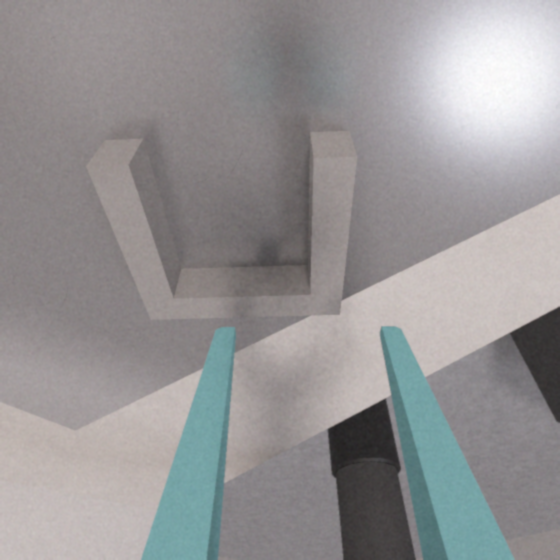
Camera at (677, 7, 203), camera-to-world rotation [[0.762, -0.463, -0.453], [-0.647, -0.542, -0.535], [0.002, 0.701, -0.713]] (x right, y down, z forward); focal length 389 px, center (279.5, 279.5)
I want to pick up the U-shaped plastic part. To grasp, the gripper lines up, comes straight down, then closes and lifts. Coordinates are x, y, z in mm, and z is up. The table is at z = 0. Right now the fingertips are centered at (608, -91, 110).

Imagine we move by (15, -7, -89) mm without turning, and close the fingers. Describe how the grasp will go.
It's held firmly, and lifts cleanly.

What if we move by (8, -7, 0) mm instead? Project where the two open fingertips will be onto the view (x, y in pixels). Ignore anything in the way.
(263, 331) and (408, 330)

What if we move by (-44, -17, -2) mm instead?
(194, 381) and (314, 380)

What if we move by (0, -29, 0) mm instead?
(283, 362) and (414, 361)

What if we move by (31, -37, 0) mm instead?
(356, 343) and (495, 342)
